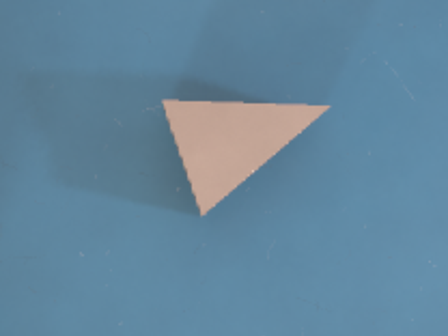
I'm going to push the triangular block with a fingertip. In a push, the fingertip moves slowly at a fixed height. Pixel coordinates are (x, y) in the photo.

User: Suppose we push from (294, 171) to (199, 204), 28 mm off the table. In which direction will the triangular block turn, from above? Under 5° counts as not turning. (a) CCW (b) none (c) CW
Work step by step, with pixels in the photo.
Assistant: In the photo, it goes mostly left.
The center of mass is at (230, 144).
The push's line passes below the center of mass.
Pushing left, below the center of mass, turns it clockwise.
Answer: c
